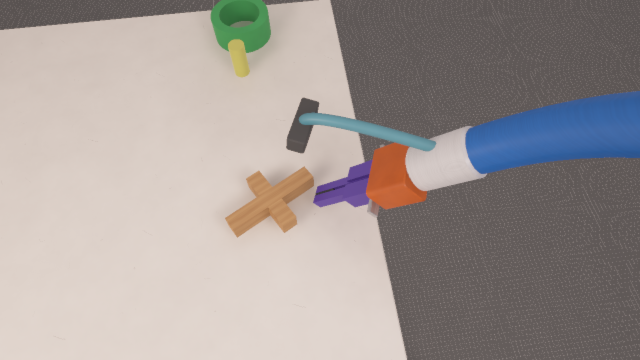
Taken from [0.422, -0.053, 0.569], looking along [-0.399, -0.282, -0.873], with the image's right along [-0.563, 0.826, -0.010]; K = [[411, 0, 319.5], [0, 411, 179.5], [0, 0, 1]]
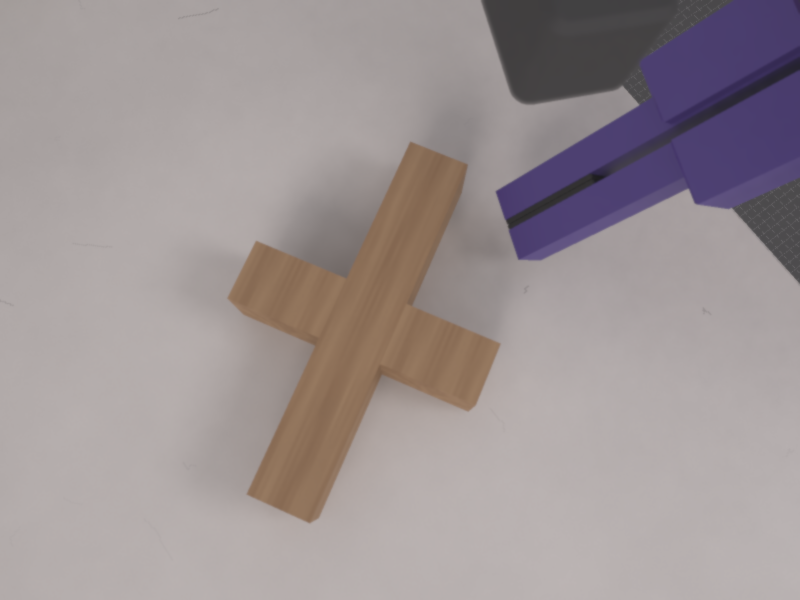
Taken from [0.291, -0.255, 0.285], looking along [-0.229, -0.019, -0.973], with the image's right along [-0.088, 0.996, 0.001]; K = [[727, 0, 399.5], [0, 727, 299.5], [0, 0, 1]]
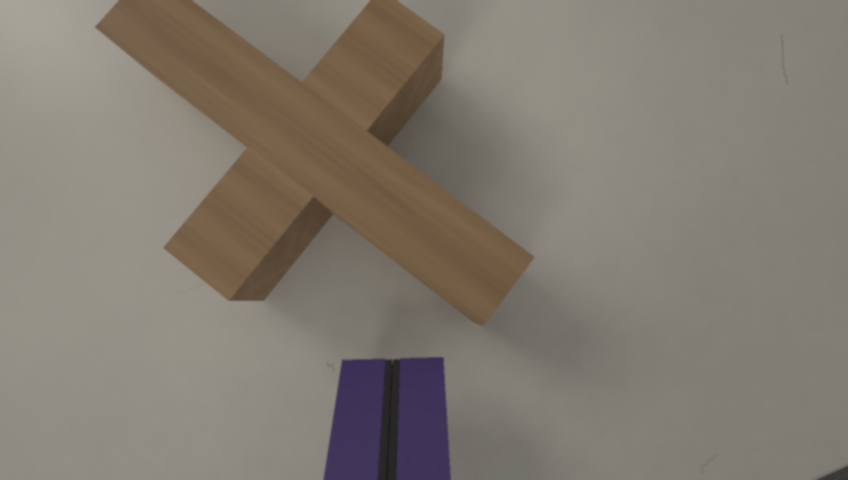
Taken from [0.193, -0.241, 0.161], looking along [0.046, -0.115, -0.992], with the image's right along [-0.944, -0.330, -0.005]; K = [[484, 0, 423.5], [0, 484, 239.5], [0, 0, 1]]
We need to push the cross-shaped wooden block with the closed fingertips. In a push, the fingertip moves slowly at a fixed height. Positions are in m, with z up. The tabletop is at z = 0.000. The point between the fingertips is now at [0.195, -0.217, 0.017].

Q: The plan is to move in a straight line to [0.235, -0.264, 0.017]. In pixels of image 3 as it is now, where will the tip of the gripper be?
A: [322, 180]

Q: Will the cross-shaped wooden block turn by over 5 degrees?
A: No.
